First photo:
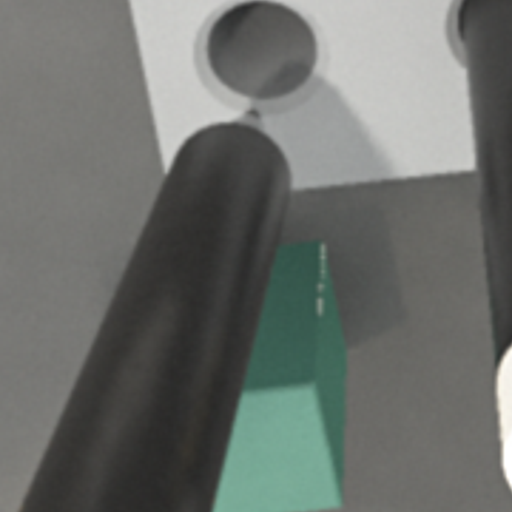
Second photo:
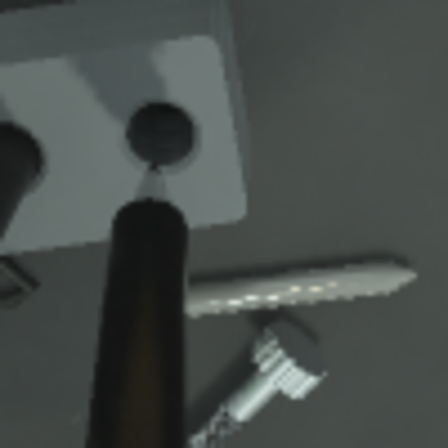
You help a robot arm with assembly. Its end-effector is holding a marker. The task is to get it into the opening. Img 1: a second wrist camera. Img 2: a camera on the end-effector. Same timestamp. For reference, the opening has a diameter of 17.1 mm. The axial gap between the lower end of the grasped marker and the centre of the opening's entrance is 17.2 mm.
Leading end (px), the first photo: (253, 114)
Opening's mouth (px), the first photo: (261, 56)
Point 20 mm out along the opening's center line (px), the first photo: (251, 123)
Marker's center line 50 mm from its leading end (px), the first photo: (200, 269)
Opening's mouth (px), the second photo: (160, 137)
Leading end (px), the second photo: (153, 165)
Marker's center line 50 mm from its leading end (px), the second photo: (144, 313)
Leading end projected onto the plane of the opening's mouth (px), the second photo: (160, 136)
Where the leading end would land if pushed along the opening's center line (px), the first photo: (261, 57)
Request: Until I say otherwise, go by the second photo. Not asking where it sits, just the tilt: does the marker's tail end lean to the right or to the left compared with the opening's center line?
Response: Right
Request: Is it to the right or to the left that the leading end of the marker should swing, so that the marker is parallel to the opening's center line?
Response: Right
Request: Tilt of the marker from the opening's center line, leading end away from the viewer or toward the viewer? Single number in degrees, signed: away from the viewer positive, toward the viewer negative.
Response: -9
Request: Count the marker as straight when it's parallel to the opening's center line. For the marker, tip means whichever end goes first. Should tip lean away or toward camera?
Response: away
